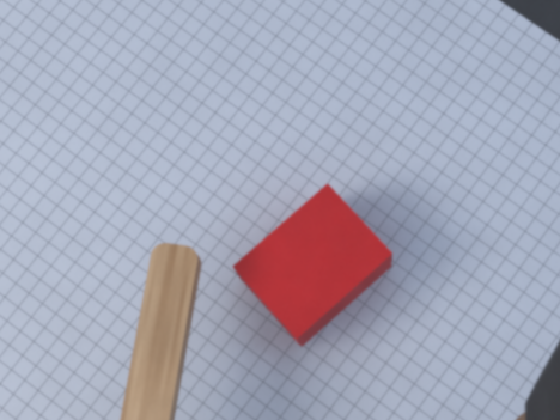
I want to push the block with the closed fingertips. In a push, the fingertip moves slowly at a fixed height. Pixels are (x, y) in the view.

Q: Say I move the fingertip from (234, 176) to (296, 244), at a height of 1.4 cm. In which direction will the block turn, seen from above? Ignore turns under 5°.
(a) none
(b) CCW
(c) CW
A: a
